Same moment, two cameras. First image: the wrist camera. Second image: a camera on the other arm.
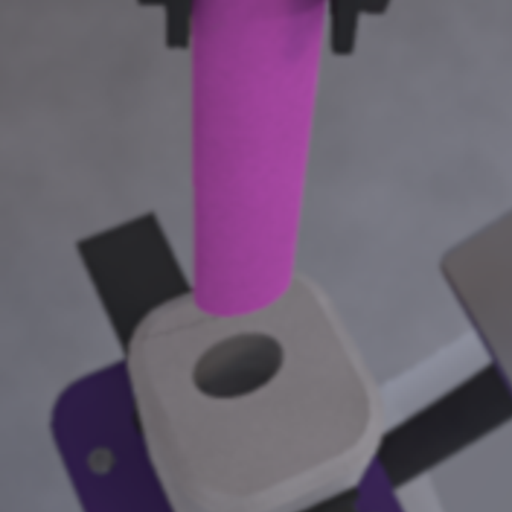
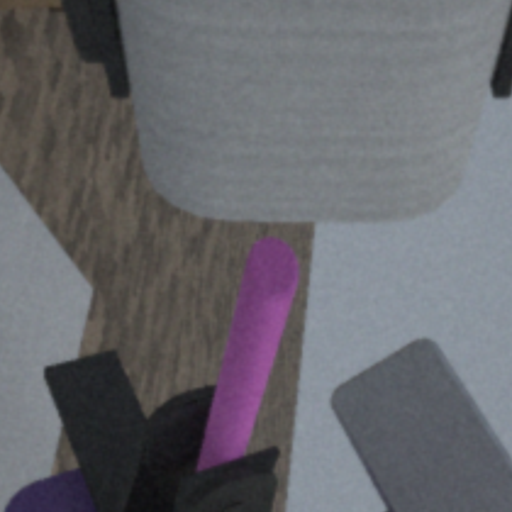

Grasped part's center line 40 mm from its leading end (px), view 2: (227, 434)
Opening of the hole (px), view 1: (238, 365)
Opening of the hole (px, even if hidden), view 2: (276, 119)
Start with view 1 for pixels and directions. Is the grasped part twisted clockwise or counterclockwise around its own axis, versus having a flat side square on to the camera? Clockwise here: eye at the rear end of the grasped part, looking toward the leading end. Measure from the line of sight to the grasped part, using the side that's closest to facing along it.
Counterclockwise
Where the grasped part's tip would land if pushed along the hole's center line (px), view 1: (238, 364)
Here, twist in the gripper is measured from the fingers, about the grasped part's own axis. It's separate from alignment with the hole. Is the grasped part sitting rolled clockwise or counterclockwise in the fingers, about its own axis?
Counterclockwise
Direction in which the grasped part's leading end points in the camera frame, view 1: [-0.04, 0.56, 0.83]
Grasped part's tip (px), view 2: (273, 265)
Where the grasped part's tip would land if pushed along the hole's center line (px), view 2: (276, 119)
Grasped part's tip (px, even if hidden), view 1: (242, 289)
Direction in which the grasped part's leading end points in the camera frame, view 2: [0.20, -0.63, -0.75]
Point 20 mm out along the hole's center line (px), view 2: (274, 243)
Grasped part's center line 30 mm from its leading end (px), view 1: (255, 81)
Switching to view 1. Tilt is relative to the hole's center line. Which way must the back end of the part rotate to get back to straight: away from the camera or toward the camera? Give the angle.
Toward the camera, 11°
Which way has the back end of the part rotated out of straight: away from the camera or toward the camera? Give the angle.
Away from the camera, 11°
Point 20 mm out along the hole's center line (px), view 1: (241, 305)
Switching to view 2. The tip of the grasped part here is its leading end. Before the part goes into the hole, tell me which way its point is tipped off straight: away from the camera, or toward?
Away
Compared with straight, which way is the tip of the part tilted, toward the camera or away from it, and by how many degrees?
Away from the camera, 6°
